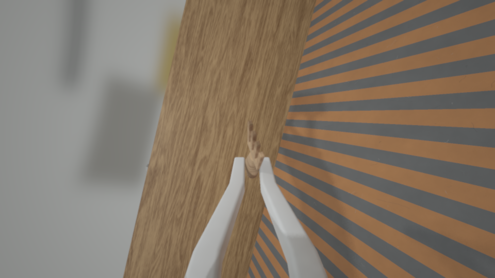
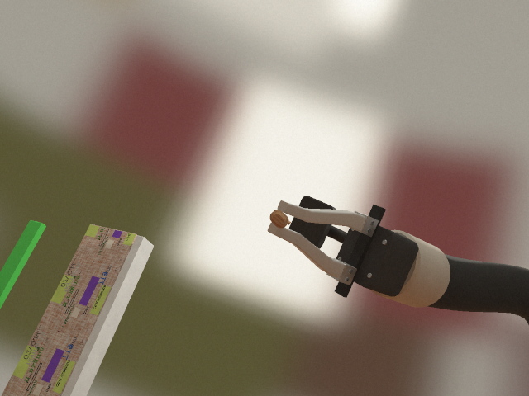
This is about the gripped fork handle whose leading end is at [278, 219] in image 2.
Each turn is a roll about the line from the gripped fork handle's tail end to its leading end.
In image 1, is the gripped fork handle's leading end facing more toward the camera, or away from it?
away
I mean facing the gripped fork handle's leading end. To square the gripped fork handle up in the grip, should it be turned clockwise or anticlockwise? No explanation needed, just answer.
anticlockwise
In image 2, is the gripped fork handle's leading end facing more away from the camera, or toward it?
toward
